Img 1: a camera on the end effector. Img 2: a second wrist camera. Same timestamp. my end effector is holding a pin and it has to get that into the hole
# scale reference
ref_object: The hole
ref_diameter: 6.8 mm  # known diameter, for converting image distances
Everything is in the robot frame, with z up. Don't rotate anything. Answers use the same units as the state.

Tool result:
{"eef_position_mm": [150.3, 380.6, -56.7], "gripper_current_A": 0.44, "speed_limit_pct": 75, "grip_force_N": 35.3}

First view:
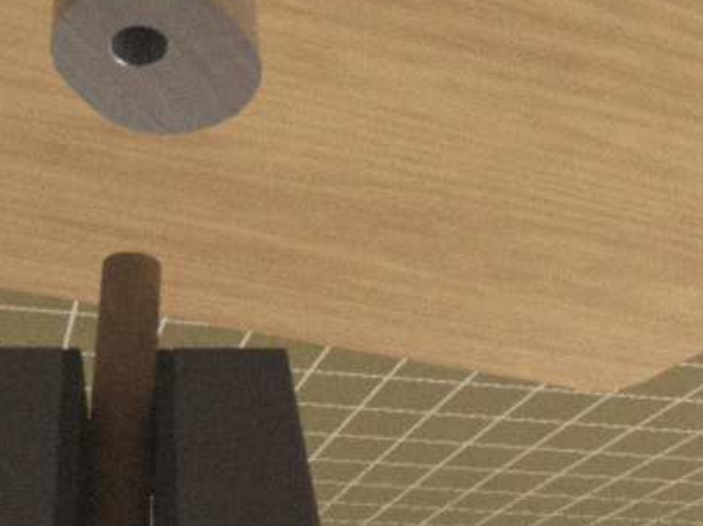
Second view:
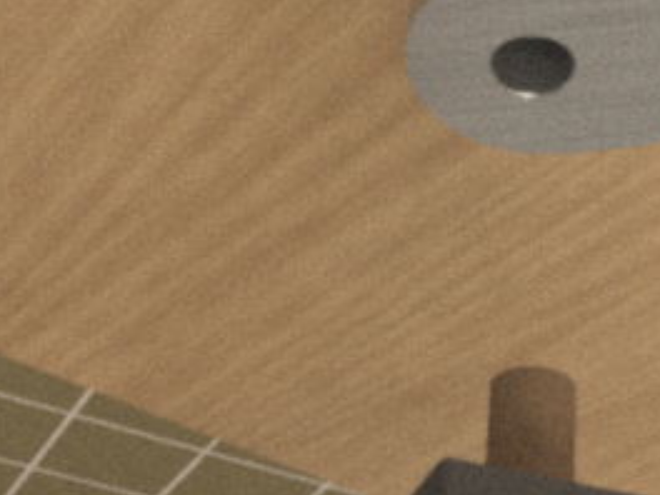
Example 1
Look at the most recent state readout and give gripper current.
0.44 A
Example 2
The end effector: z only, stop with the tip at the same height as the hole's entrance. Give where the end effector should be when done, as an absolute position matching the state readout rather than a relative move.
[150.3, 380.6, -86.2]
